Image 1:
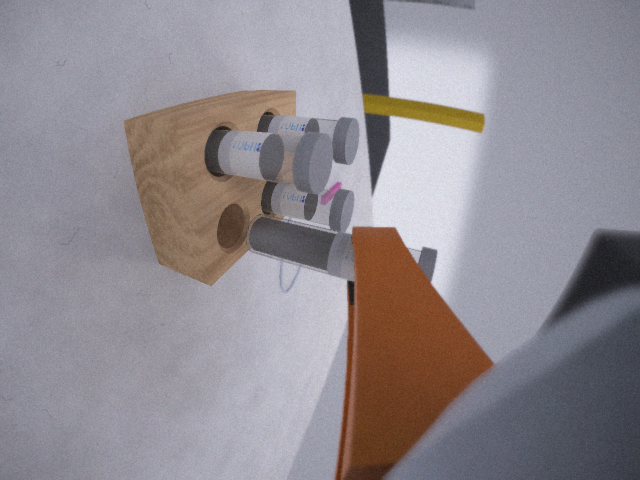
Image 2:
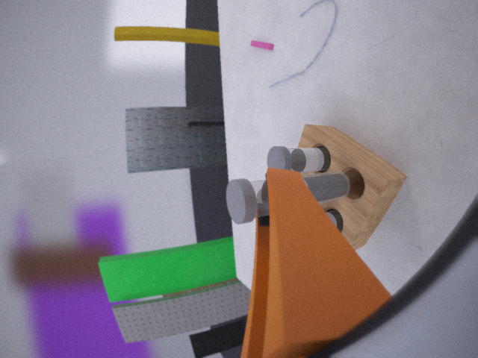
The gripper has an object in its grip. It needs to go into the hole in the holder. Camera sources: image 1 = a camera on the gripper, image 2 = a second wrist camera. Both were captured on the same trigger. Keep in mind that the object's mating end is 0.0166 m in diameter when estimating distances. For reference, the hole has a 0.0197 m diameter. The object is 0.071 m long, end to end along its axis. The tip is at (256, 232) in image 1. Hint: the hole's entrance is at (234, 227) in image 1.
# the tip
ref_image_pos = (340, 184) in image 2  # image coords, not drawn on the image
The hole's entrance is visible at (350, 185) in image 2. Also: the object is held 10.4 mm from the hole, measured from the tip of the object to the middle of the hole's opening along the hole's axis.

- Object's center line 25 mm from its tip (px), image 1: (311, 247)
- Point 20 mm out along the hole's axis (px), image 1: (274, 237)
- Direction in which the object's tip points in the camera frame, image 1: [-0.92, -0.23, 0.31]
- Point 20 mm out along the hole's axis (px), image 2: (331, 188)
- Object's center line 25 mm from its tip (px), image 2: (311, 189)
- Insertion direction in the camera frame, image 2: [0.90, -0.09, 0.43]
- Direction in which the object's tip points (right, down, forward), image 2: [0.90, -0.09, 0.42]
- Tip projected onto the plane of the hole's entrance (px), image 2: (350, 183)
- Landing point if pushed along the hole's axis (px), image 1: (236, 227)
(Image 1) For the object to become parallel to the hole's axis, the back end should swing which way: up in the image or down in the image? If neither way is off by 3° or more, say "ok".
ok
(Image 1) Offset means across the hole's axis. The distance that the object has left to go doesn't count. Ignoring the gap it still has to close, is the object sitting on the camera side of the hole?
No
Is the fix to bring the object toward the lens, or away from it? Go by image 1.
Toward the lens, 1.4 mm.
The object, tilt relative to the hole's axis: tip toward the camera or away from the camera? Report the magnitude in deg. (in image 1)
0°
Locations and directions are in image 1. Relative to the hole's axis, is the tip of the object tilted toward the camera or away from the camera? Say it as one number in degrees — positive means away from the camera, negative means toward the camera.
0
